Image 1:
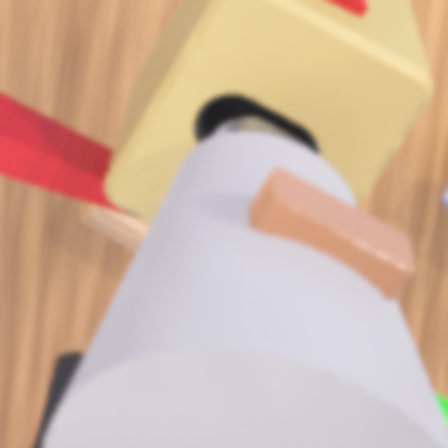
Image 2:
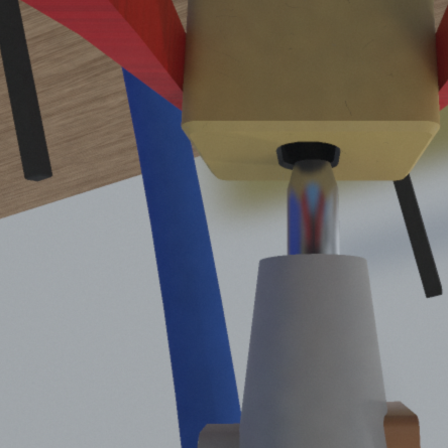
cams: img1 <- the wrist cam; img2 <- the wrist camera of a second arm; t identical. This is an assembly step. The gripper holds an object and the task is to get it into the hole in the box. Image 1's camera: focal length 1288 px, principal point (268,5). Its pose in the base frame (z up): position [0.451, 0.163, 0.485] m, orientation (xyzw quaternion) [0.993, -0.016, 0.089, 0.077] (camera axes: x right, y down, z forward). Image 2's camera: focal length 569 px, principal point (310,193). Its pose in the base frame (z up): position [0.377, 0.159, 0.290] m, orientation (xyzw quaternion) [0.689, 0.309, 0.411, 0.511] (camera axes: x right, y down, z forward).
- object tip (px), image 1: (268,147)
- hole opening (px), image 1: (256,141)
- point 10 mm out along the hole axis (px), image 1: (255,166)
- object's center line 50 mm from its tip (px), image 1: (267,302)
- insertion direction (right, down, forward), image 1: [0.01, -0.33, 0.94]
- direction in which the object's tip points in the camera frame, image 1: [0.00, -0.33, 0.94]
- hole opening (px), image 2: (308,157)
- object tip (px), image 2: (312,168)
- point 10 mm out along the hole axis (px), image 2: (308,201)
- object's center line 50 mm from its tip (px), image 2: (314,402)
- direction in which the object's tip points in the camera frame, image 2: [-0.01, -0.98, 0.21]
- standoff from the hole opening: 2 mm
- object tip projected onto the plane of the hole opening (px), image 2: (312,160)
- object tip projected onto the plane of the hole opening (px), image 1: (268,142)
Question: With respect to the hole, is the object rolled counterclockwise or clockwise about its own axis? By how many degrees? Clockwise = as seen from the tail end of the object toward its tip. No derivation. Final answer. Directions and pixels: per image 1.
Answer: clockwise, 1.3°
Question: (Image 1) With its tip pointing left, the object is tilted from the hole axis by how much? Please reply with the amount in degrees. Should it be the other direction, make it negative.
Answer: 0.5
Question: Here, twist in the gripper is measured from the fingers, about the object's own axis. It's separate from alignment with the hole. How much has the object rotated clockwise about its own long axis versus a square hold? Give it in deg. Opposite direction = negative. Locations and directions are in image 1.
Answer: 30.8
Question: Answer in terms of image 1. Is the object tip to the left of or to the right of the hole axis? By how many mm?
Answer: right, 2 mm
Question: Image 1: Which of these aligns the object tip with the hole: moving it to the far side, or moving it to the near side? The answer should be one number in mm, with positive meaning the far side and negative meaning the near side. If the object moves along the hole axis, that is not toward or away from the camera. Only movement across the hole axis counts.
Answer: 0
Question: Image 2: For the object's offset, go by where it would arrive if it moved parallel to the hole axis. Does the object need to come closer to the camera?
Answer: Yes.
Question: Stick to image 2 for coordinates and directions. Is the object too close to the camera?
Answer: No.
